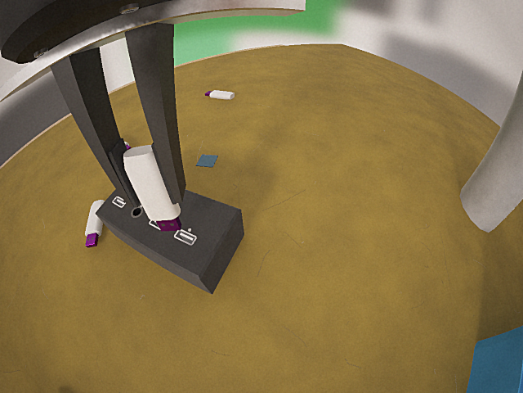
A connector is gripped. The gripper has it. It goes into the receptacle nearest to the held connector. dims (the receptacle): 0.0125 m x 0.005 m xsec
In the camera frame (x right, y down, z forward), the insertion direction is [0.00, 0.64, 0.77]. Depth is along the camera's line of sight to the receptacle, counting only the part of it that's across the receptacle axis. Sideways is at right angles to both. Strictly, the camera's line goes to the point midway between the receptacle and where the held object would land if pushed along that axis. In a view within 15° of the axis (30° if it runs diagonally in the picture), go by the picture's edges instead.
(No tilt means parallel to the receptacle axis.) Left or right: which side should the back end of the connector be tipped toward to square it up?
Left
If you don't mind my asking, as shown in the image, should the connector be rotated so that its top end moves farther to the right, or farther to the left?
Its top end should move 4° farther to the left.
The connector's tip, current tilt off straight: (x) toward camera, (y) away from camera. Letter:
x
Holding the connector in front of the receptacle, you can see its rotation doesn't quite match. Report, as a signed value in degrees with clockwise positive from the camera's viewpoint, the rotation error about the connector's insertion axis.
-29 degrees
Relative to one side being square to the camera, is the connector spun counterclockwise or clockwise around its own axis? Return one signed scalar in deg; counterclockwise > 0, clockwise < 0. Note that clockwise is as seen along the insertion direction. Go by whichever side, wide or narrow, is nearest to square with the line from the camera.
-30
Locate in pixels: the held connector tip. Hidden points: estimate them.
(171, 228)
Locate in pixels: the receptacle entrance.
(185, 236)
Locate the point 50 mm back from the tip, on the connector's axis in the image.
(138, 151)
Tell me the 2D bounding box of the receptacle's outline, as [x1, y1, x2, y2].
[175, 229, 195, 244]
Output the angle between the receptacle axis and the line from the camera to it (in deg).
35 deg
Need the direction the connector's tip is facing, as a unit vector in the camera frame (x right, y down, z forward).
[0.01, 0.72, 0.69]
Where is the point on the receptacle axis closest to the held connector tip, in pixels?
(179, 226)
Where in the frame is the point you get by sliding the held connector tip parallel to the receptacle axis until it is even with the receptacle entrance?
(177, 238)
